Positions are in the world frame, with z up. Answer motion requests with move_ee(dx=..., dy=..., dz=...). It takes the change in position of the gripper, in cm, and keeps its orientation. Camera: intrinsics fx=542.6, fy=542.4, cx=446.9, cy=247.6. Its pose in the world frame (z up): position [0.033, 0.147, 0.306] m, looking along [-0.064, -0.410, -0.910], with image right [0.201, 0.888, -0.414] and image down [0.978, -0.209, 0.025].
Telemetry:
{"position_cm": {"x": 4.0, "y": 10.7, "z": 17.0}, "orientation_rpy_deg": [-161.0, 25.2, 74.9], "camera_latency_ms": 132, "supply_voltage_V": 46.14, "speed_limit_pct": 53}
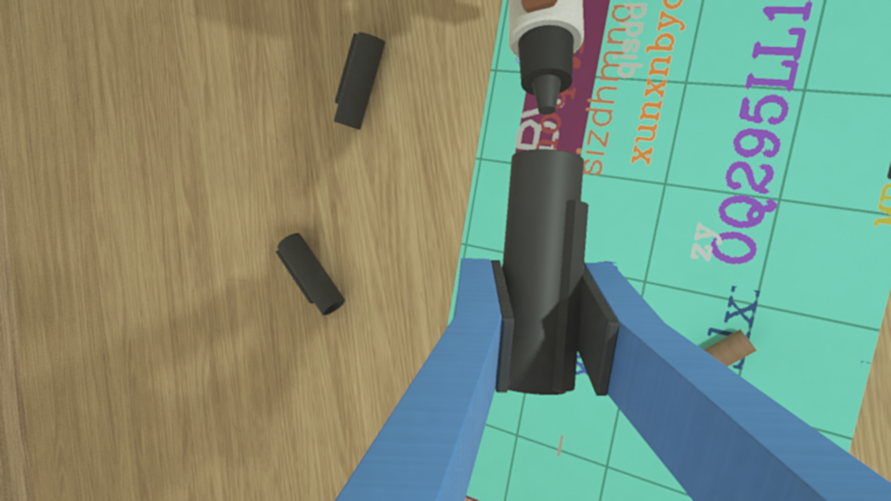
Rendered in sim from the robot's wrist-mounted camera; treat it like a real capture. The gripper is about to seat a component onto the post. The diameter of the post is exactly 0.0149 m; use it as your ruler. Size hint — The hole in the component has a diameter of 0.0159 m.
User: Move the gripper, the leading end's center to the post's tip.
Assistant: move_ee(dx=-1.3, dy=0.2, dz=-0.4)
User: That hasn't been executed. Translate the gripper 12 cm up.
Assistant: move_ee(dx=0.0, dy=0.0, dz=12.0)
